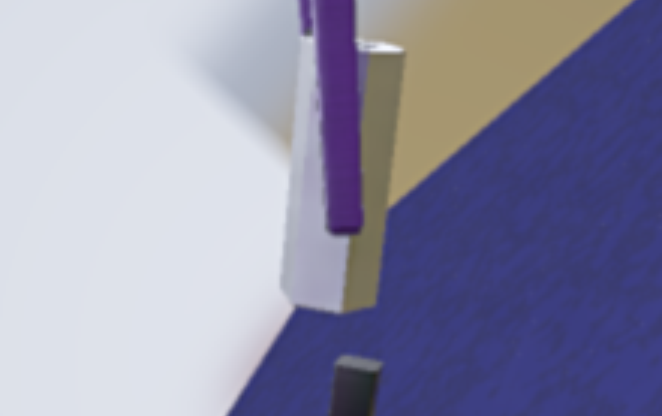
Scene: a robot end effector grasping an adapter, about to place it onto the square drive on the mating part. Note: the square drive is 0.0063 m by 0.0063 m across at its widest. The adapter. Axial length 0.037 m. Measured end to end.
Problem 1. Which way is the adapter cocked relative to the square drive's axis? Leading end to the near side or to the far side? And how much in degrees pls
far side, 6°
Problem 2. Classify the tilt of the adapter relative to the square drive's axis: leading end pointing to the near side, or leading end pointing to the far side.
far side
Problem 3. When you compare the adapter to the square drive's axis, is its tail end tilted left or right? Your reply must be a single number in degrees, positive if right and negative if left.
-2
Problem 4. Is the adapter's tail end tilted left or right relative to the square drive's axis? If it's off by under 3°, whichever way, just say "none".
none
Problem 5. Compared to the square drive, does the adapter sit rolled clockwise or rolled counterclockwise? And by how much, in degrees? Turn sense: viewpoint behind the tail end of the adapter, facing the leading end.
clockwise, 1°
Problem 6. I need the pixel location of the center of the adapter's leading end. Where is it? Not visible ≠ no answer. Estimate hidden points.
[326, 298]
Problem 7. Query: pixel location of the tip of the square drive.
[359, 363]
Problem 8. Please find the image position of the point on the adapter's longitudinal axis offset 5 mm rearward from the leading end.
[330, 266]
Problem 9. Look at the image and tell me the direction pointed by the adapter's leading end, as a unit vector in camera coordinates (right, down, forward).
[-0.11, 0.93, 0.35]
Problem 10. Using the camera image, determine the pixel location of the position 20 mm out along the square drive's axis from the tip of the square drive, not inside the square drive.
[378, 231]
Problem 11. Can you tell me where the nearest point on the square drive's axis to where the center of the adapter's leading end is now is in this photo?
[367, 305]
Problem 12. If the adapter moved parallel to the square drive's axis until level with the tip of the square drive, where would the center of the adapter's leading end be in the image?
[319, 355]
